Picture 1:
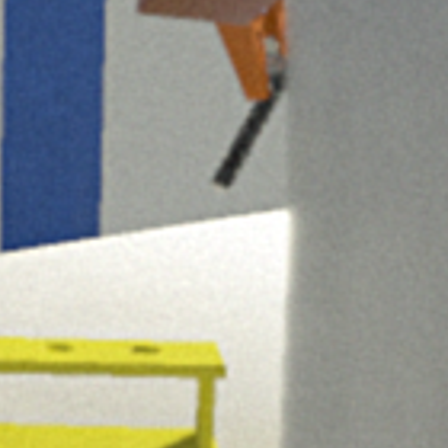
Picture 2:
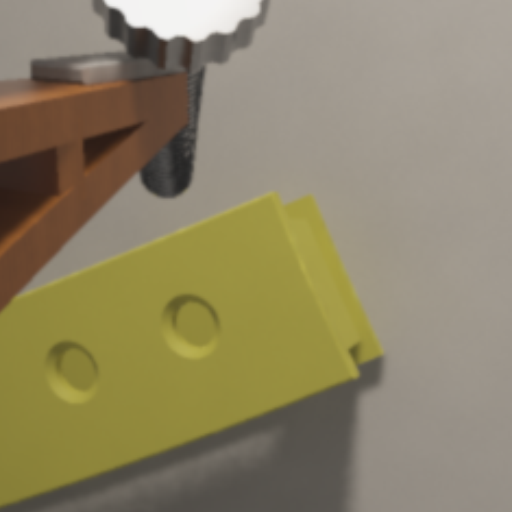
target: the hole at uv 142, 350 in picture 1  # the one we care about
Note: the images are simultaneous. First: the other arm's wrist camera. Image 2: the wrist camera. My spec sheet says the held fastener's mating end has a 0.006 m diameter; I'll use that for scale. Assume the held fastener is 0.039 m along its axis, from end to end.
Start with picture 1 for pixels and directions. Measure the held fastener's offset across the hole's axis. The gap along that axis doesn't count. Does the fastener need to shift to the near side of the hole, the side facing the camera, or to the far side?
near

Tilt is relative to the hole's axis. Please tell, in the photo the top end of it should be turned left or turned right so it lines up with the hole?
left

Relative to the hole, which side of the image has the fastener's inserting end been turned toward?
Left

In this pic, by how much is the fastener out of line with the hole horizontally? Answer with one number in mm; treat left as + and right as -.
-18 mm

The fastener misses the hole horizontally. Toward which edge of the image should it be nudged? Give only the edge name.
left

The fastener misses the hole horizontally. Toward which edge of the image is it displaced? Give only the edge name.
right

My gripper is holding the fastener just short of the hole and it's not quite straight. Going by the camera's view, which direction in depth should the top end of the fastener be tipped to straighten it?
Toward the camera

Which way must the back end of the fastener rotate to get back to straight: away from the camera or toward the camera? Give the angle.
Toward the camera, 16°

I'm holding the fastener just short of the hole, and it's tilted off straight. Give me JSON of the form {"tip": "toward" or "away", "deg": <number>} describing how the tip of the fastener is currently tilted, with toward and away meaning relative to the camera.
{"tip": "toward", "deg": 16}
